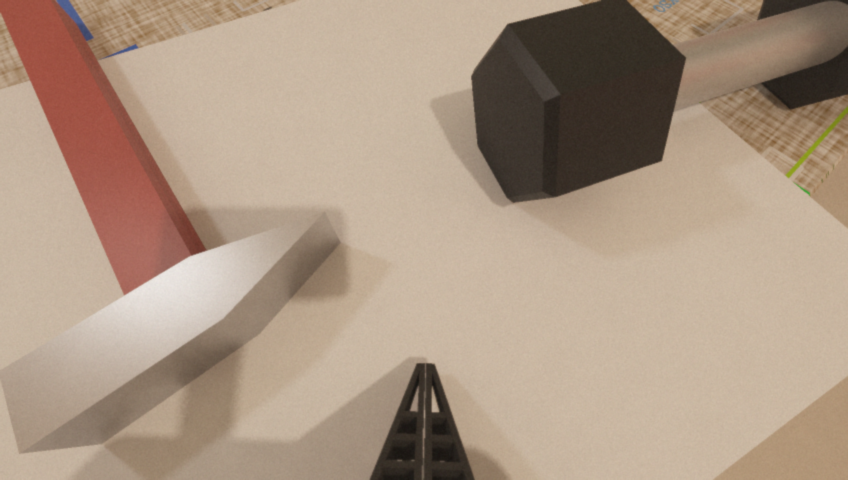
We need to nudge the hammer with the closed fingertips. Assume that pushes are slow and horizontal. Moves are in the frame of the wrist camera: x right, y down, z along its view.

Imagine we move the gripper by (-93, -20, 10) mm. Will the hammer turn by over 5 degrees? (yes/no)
no

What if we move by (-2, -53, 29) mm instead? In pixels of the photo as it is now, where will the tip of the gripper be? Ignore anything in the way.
(420, 210)

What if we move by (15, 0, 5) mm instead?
(469, 363)
